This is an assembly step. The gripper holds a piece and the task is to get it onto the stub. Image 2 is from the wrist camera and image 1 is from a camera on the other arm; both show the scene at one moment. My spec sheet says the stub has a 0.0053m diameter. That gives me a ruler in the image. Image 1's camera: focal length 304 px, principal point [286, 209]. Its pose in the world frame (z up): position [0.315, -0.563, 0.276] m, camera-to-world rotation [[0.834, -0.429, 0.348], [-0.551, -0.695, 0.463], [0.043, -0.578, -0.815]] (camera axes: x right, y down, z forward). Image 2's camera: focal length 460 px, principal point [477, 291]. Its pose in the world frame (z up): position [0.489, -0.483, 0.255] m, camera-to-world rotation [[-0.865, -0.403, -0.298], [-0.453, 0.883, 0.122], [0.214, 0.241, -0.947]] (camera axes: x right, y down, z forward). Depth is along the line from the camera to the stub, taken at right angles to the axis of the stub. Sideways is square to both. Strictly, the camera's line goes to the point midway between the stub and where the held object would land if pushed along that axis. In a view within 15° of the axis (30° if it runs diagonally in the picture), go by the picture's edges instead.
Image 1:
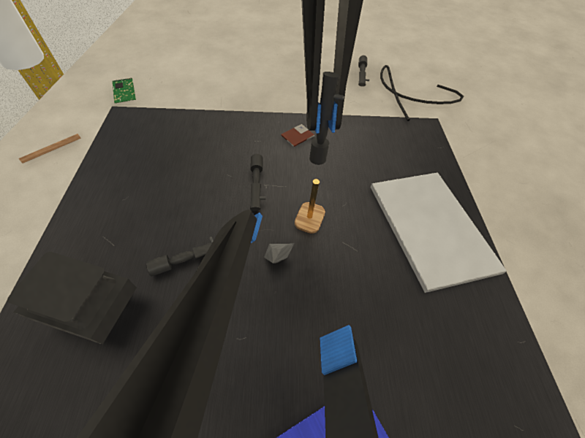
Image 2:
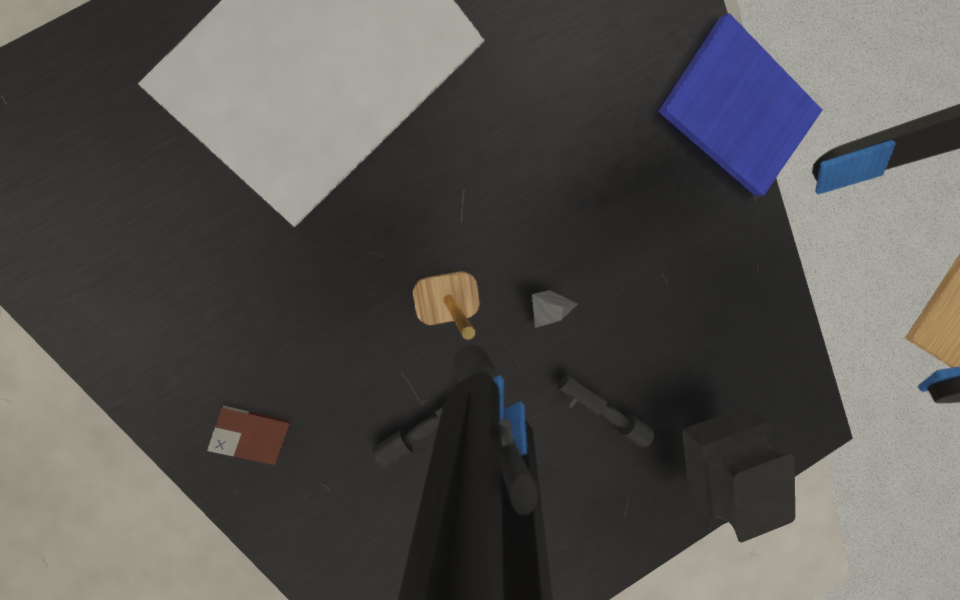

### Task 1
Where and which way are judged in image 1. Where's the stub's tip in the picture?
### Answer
[316, 181]
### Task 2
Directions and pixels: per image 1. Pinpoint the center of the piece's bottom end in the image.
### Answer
[317, 159]
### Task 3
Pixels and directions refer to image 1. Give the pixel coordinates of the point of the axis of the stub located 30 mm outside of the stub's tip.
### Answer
[321, 155]
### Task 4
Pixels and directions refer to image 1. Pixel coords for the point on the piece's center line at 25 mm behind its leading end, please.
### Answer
[321, 132]
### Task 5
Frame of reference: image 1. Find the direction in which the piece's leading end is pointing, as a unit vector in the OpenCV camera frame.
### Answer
[-0.04, 0.61, 0.79]
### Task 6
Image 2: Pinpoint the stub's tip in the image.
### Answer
[468, 333]
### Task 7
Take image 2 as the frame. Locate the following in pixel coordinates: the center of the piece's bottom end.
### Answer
[471, 362]
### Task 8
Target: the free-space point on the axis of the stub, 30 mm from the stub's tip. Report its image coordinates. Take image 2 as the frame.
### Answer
[486, 362]
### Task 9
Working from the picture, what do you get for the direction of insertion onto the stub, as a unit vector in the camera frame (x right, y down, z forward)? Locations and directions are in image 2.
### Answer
[-0.21, -0.24, 0.95]
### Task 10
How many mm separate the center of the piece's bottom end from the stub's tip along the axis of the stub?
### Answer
21 mm
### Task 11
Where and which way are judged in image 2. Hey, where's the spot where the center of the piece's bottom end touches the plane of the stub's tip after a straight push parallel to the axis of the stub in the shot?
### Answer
[460, 341]
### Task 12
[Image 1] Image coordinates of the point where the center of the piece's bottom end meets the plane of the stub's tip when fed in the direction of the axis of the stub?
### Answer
[314, 177]
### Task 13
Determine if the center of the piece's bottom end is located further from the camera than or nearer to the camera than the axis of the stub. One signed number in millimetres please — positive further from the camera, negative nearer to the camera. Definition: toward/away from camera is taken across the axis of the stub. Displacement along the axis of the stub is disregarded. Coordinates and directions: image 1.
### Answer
4
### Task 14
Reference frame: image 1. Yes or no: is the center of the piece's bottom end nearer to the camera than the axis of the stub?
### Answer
no
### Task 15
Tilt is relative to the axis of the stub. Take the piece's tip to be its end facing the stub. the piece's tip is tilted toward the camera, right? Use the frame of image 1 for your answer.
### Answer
yes
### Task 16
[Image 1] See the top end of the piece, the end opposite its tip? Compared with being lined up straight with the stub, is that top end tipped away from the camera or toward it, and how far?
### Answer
Away from the camera, 2 degrees.
